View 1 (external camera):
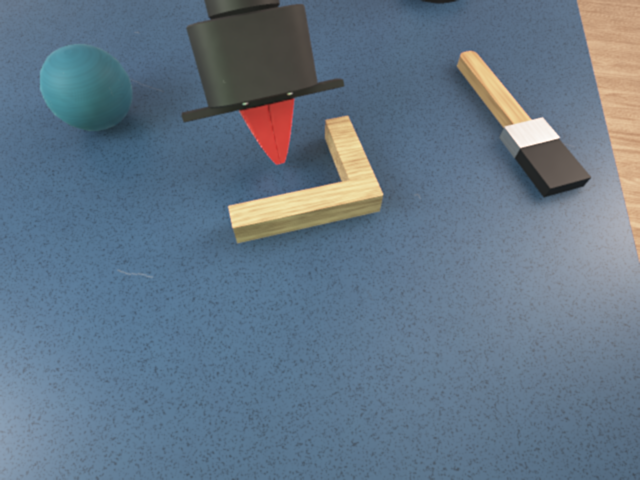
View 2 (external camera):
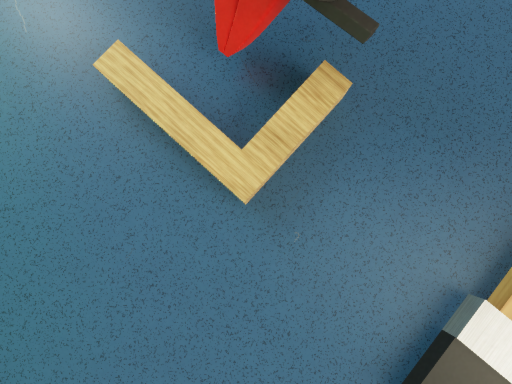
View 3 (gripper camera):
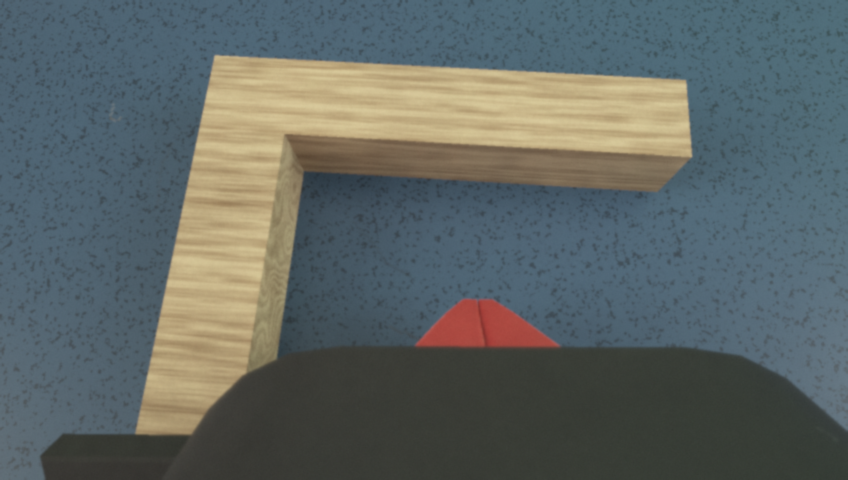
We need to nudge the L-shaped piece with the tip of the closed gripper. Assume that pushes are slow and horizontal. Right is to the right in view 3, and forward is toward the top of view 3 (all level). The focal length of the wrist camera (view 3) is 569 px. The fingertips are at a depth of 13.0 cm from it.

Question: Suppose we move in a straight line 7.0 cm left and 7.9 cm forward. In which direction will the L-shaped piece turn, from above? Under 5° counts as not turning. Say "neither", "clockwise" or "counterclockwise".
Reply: clockwise
